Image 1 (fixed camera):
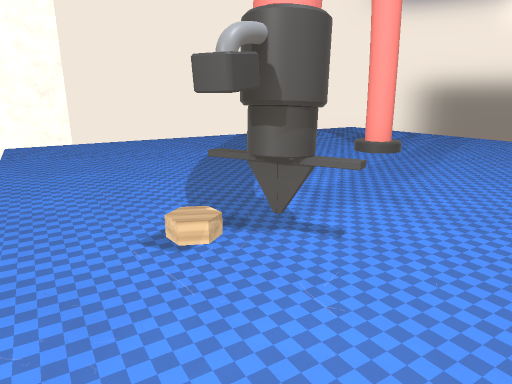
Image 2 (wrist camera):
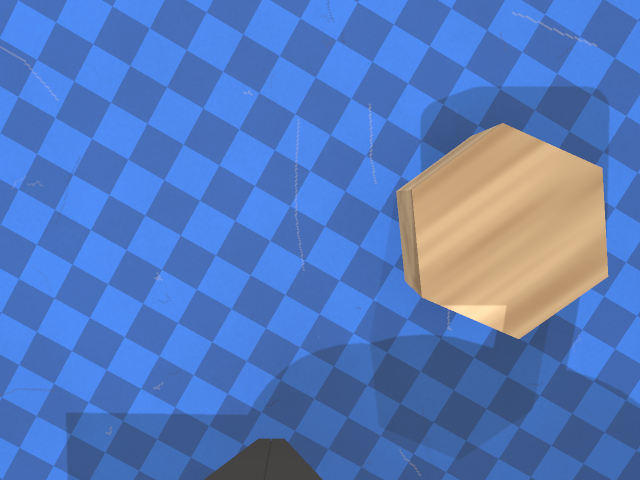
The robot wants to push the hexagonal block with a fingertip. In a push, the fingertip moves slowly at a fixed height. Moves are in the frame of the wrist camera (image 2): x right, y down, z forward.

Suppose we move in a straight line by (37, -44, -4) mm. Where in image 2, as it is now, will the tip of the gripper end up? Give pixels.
(439, 258)

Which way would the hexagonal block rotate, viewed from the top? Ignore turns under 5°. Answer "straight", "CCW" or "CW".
CW
